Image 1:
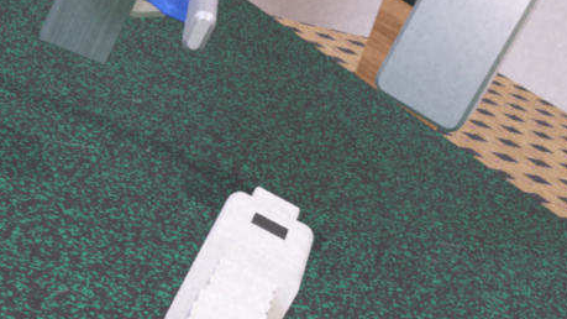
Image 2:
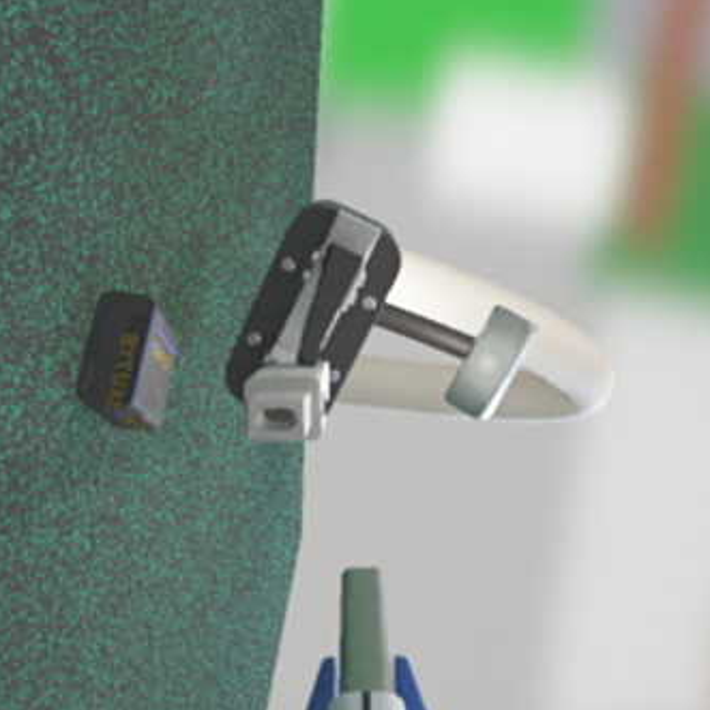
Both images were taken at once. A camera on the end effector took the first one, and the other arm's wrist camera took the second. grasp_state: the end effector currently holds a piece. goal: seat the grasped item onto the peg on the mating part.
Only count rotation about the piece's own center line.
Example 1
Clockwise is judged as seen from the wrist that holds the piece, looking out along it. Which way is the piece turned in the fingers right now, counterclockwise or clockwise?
clockwise
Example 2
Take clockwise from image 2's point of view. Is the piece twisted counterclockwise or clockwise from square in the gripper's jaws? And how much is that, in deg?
27 degrees counterclockwise
